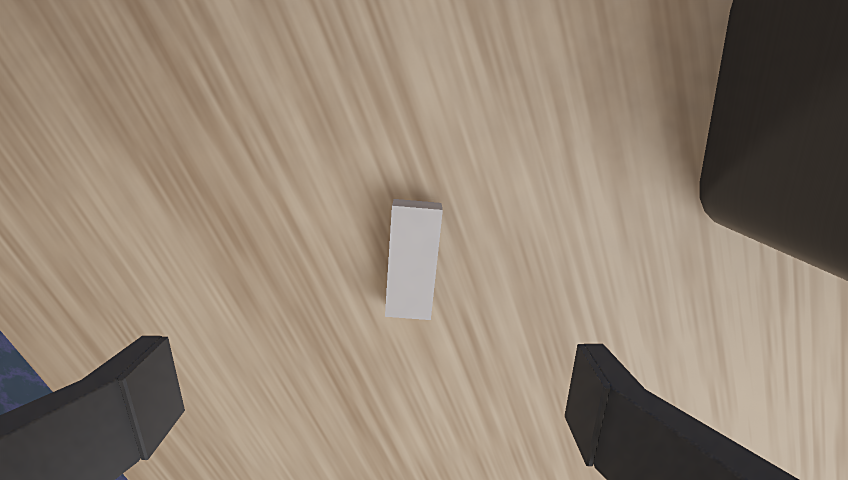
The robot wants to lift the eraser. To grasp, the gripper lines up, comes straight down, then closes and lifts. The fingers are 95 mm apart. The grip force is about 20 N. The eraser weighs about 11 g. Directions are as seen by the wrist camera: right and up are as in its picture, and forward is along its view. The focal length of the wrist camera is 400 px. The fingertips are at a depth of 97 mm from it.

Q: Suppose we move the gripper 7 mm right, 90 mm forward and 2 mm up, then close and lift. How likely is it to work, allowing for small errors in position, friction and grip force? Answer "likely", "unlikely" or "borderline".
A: likely

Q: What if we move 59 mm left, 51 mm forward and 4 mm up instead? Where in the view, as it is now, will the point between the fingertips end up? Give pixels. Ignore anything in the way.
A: [232, 319]

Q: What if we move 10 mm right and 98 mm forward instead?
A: [421, 308]
